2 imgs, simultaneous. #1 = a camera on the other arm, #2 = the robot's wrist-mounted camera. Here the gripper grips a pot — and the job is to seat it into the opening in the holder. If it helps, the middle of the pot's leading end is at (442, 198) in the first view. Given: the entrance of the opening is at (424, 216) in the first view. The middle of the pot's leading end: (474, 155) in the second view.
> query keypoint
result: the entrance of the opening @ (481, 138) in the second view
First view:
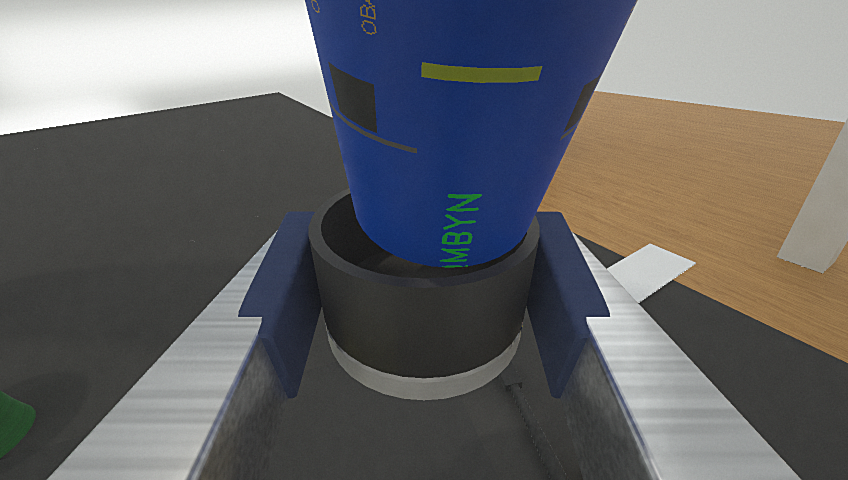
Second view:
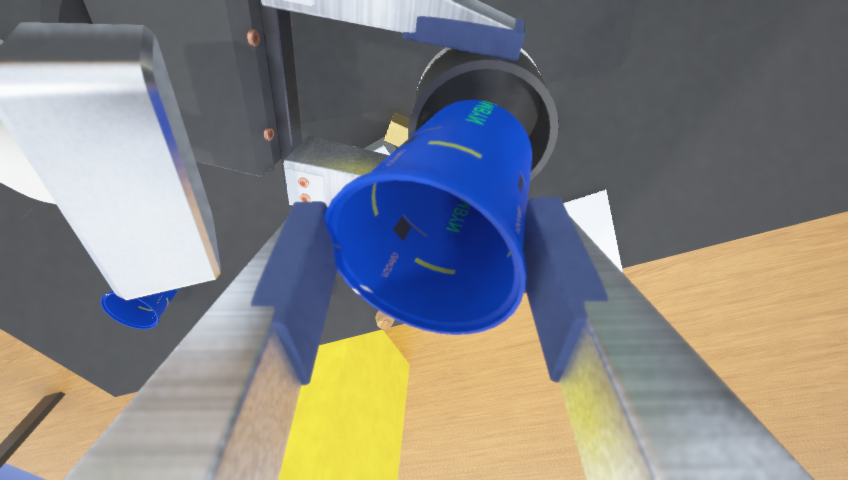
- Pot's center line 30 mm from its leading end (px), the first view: (458, 51)
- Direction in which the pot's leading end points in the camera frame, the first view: [-0.04, 0.69, 0.73]
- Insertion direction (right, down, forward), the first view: [0.00, 0.85, 0.52]
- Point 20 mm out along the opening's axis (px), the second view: (484, 168)
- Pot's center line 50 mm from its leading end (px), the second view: (424, 252)
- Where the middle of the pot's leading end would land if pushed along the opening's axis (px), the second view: (474, 148)
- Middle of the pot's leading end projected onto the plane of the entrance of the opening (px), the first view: (442, 219)

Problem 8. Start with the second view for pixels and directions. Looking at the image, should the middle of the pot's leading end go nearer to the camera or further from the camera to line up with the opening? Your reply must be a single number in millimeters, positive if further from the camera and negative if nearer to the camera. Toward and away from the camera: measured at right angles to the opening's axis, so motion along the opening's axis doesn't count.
-3

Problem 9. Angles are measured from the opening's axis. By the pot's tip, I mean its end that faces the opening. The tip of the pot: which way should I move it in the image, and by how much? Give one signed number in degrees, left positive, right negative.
15°

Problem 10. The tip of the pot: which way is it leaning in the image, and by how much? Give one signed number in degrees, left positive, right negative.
-15°
